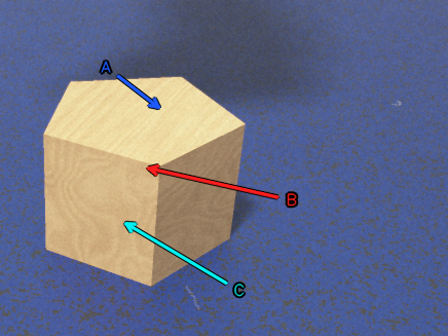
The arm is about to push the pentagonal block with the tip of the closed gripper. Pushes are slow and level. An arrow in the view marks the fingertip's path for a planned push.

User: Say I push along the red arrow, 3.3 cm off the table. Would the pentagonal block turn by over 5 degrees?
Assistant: Yes.
